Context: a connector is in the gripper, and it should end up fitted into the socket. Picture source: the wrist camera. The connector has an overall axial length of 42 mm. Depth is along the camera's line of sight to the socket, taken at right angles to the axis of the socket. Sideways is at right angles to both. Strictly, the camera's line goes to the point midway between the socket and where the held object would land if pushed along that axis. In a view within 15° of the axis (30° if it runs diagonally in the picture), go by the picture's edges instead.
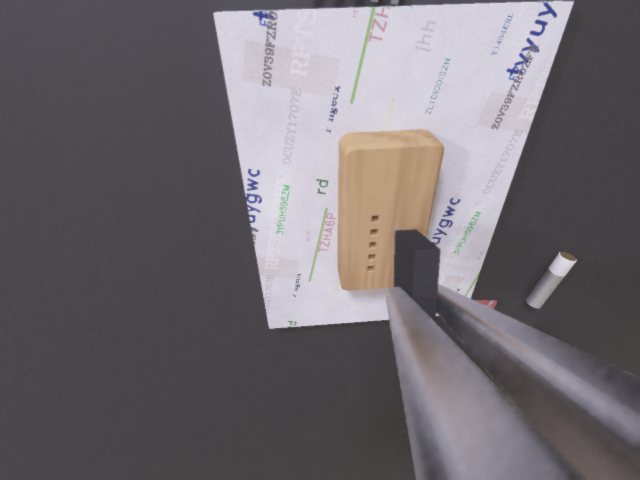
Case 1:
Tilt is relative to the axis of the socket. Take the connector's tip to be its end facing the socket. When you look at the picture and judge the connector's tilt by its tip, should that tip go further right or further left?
The tip should go further right.
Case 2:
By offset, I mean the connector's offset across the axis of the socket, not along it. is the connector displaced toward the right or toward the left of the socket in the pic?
toward the right
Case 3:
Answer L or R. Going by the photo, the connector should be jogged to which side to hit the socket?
L
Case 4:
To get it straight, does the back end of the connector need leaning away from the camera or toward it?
Away from the camera
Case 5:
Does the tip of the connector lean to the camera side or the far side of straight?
It leans to the far side, by 18°.
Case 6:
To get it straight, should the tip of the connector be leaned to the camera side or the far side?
Lean it 18° to the camera side.
